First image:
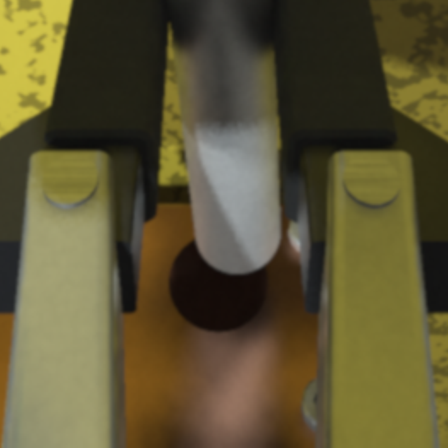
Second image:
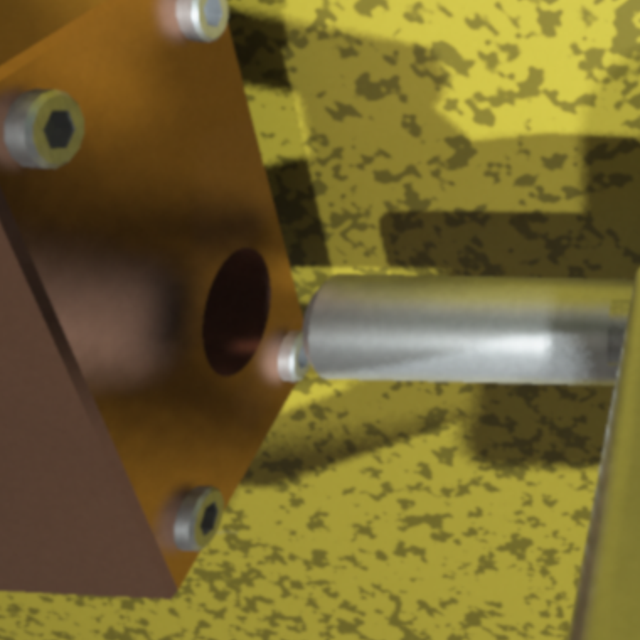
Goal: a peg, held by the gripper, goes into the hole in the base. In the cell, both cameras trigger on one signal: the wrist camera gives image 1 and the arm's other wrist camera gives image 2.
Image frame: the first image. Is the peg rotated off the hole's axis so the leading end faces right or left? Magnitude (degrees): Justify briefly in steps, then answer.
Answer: Leading end at (238, 237)
30 mm back along its center line: (227, 95)
If it were straight, that would be at (240, 91)
The difference has a component of 13.2 px left
At about 8.19 px/mm, that's 13.2 / 8.19 = 1.6 mm
Its back end leans asin(1.6 / 30) = 3° that way, so its leading end points right
Answer: Right, 3°
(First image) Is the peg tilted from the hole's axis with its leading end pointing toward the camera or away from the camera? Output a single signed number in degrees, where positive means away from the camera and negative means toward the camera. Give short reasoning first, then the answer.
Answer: If it were straight, the peg would be seen about 32° from end-on
It's seen about 31° from end-on
Its back end leans 32 - 31 = 1° toward the camera, so its leading end points away from the camera
Answer: 1
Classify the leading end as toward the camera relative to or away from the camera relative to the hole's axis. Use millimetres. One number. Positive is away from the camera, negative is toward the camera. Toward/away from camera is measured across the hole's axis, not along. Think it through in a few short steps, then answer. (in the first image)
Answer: The first image: leading end at (238, 237), hole at (218, 280)
The second image: leading end at (322, 325), hole at (239, 311)
Let g be the gap along the axis, d the offset away from the first image's camera, and s the offset to the right in the first image
s ≈ 2.8 mm
In the first image it looks 5.2 mm out along the axis: 0.5 g + 0.87 d - 0.02 s = 5.2
In the second image it looks 8.8 mm out along the axis: 0.89 g + 0.33 d + 0.31 s = 8.8
Solving: g = 8.5 mm, d = 1.2 mm
Answer: 1.2
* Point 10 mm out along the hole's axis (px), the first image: (218, 239)
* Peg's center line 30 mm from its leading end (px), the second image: (578, 330)
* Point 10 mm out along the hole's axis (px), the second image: (327, 315)
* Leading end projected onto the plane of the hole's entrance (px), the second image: (249, 321)
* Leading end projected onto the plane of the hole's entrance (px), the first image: (237, 271)
